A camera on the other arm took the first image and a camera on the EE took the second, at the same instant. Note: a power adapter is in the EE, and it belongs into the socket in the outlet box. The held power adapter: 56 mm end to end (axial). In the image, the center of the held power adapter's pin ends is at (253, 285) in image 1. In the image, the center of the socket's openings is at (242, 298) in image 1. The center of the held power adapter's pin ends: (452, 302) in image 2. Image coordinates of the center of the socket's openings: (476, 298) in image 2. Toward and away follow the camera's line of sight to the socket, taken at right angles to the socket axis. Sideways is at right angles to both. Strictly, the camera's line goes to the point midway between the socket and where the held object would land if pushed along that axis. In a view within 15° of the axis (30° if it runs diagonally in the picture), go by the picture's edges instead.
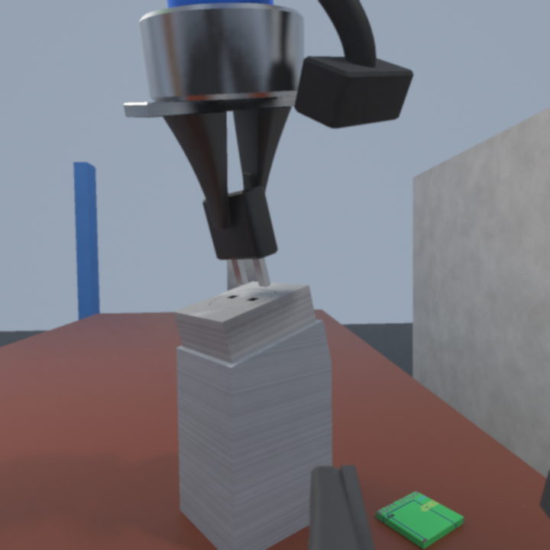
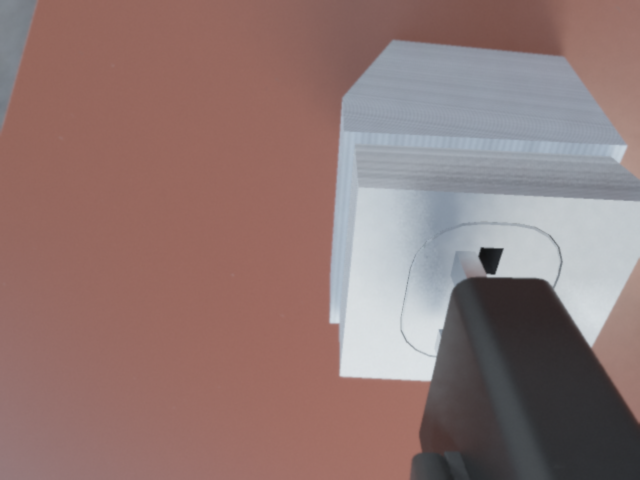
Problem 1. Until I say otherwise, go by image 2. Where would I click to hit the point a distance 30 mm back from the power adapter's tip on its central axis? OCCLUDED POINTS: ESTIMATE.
(493, 422)

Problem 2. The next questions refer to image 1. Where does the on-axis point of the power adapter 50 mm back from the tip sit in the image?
(233, 203)

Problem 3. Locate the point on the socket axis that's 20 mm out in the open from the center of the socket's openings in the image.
(234, 266)

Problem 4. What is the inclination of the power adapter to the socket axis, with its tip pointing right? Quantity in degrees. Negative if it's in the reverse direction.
1

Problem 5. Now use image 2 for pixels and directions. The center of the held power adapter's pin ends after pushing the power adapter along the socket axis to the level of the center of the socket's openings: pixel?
(447, 284)

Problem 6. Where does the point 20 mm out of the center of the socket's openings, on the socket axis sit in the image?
(502, 364)

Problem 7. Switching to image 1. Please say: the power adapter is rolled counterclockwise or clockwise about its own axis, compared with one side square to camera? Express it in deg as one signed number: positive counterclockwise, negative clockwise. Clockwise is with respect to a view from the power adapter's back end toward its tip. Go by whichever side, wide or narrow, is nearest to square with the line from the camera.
35

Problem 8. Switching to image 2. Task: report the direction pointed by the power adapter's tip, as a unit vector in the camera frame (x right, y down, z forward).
[0.01, -0.56, 0.83]

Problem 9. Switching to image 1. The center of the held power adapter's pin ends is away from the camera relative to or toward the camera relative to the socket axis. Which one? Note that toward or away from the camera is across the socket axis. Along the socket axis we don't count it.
Away

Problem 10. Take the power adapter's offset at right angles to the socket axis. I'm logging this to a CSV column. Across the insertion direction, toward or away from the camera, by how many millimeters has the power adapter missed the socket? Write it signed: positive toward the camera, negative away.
-1.0

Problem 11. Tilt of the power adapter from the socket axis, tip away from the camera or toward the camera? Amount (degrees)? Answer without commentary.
Away, 1°

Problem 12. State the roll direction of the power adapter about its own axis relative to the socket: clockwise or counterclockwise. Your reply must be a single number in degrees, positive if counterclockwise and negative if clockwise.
1

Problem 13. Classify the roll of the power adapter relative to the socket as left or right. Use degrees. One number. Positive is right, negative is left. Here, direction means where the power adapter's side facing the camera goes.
1

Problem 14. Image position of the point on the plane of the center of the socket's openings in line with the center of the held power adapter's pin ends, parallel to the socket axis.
(255, 294)
